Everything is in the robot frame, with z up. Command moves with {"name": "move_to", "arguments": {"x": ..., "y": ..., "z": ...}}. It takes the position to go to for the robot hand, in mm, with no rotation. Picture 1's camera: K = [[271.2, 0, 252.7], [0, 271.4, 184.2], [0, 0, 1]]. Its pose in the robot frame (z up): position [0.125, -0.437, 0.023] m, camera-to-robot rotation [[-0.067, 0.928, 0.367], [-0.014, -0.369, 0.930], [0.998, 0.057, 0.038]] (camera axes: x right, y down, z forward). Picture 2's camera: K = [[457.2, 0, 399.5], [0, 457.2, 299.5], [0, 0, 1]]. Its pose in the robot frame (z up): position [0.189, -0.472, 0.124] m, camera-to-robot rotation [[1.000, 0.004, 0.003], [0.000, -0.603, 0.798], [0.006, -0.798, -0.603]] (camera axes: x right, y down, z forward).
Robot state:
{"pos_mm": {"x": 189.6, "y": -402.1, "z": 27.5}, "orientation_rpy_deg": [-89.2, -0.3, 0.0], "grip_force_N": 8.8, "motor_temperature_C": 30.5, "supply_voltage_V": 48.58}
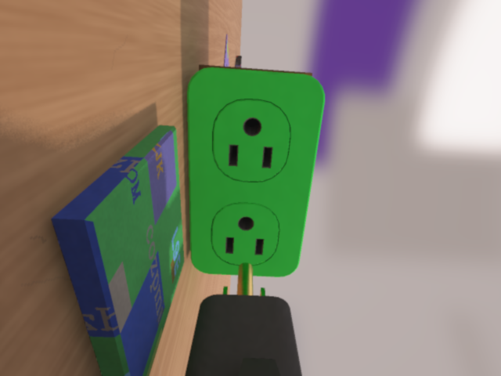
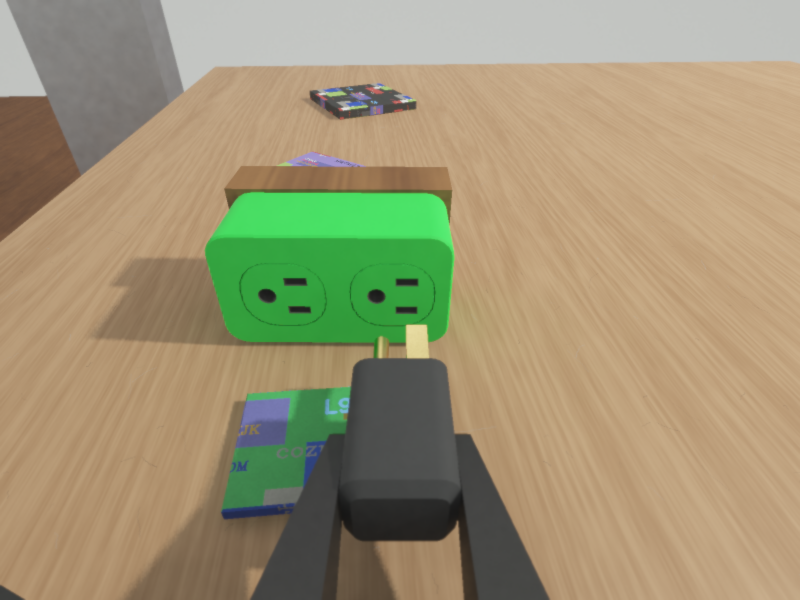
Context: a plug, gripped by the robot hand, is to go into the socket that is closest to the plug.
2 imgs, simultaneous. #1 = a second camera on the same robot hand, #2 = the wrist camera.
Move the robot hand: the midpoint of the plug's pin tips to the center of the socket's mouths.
{"name": "move_to", "arguments": {"x": 186.9, "y": -377.8, "z": 27.2}}
